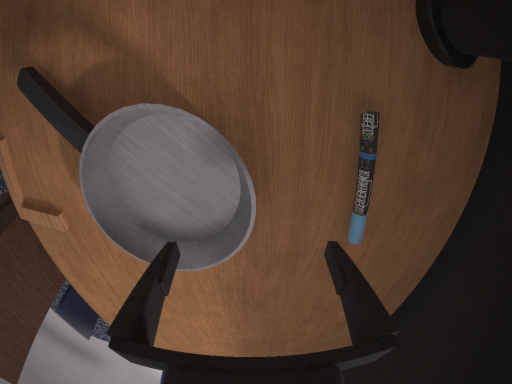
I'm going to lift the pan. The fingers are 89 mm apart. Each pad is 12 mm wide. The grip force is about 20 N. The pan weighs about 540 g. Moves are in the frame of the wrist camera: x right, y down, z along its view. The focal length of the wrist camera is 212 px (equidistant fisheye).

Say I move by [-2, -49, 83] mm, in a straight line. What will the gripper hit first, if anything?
The pan

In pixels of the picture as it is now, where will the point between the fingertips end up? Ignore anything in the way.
[252, 176]

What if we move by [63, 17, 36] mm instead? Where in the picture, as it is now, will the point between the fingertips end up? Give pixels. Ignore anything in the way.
[332, 255]

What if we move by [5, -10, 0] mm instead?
[260, 233]

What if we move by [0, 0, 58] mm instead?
[253, 231]

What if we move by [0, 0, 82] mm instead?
[253, 227]
